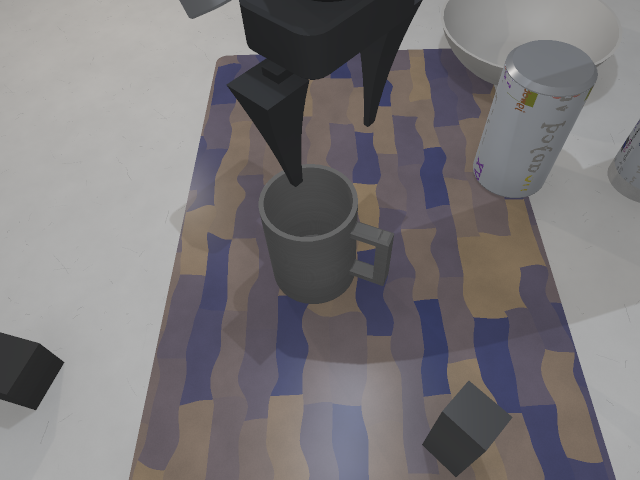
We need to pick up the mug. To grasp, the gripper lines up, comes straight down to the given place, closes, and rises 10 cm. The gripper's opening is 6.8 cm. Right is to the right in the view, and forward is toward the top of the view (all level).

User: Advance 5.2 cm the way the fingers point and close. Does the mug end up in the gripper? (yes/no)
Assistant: yes
